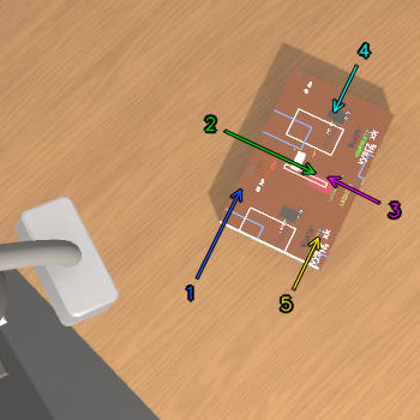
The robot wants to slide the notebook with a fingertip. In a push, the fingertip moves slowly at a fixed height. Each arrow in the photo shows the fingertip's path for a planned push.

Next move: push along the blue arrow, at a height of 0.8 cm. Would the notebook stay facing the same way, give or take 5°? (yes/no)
no
